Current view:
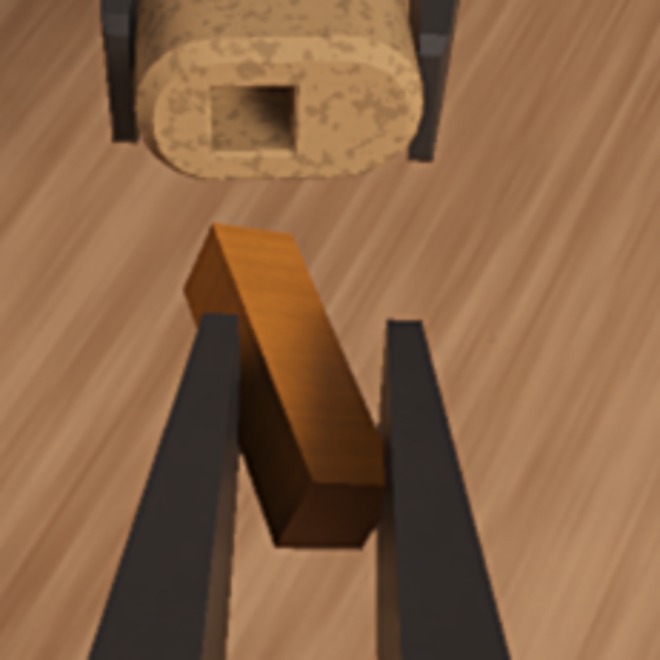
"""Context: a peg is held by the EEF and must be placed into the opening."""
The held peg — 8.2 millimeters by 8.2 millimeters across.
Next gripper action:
Tilt the peg's rear end 12° left, pivoting on its leading end. Roll it 22° counterclockwise, as seen from its rear end. Move the peg 3 mm right. Then slide it straight in.
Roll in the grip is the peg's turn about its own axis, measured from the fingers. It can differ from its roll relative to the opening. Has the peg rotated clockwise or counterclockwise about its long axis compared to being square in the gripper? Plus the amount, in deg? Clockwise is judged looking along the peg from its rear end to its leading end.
clockwise, 22°
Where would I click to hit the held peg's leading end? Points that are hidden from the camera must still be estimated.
(236, 261)
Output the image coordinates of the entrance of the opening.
(252, 122)
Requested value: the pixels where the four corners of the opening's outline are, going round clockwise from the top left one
(210, 89), (294, 88), (292, 152), (212, 154)
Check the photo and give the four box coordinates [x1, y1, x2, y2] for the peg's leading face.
[182, 222, 291, 298]
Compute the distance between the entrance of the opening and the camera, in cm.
15.4 cm
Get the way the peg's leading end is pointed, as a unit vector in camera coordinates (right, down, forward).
[-0.30, -0.72, 0.62]
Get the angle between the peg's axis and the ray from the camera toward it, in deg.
44°
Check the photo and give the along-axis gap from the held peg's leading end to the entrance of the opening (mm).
20 mm
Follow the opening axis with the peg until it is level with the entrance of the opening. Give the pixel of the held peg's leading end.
(227, 122)
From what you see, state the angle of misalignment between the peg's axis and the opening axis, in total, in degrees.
13°
